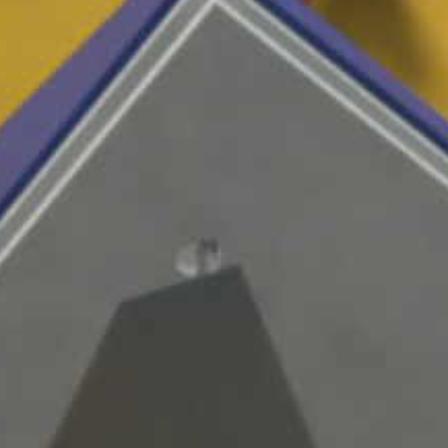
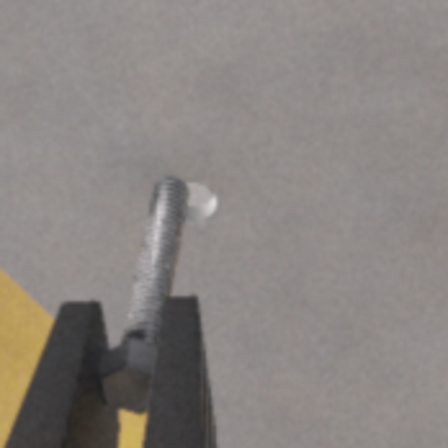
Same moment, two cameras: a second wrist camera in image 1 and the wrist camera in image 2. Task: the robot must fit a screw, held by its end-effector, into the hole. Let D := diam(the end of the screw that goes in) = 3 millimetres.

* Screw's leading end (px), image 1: (210, 250)
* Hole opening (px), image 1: (191, 261)
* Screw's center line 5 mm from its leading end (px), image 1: (210, 266)
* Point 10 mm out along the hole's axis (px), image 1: (194, 297)
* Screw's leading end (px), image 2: (172, 189)
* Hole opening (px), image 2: (192, 203)
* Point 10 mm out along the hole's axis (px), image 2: (185, 275)
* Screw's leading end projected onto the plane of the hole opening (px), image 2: (173, 177)
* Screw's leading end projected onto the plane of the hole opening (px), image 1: (209, 244)
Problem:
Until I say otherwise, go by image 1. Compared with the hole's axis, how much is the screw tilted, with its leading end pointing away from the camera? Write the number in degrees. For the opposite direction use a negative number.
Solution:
+2.3
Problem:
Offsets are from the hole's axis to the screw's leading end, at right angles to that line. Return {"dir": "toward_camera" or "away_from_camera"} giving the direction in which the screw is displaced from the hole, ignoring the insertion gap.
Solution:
{"dir": "toward_camera"}
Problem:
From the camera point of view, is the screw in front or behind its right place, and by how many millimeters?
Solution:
In front, 1.9 mm
